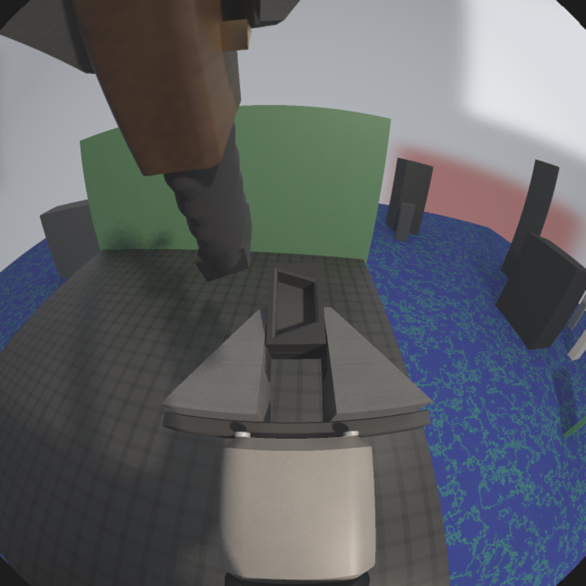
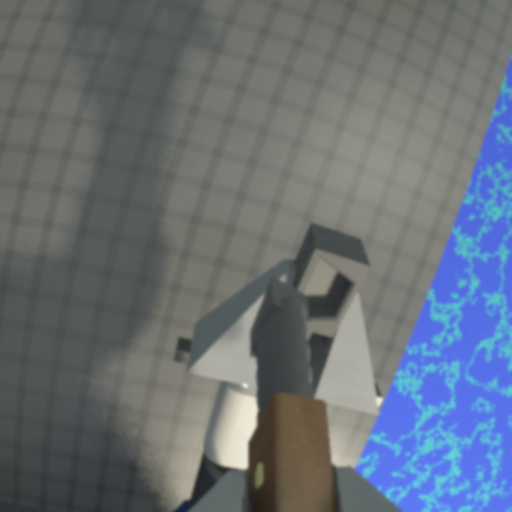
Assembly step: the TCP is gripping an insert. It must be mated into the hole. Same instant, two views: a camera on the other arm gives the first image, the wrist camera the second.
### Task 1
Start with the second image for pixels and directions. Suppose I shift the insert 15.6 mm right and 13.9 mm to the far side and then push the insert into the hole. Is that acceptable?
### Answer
No. Swing the insert's tail end 8° to the near side, pivoting on its tip. Then make that move, and guide it straight in.
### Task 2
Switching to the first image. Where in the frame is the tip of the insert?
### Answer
[231, 248]
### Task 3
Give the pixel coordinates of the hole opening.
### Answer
[295, 300]
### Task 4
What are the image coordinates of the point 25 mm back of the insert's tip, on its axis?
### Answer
[214, 193]
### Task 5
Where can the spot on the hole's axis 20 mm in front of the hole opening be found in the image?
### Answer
[295, 270]
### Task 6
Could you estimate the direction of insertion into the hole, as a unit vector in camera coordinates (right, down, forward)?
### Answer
[0.01, 0.48, 0.87]
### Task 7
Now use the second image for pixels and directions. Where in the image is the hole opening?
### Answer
[325, 296]
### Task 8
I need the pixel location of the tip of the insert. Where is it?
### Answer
[279, 306]
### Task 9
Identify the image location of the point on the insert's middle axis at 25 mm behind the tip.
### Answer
[282, 368]
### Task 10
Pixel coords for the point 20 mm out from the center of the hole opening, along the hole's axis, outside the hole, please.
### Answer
[330, 328]
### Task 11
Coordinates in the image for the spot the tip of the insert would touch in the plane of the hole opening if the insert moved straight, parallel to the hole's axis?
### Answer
[278, 268]
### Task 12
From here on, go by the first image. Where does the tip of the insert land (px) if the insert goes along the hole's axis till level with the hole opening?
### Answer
[245, 287]
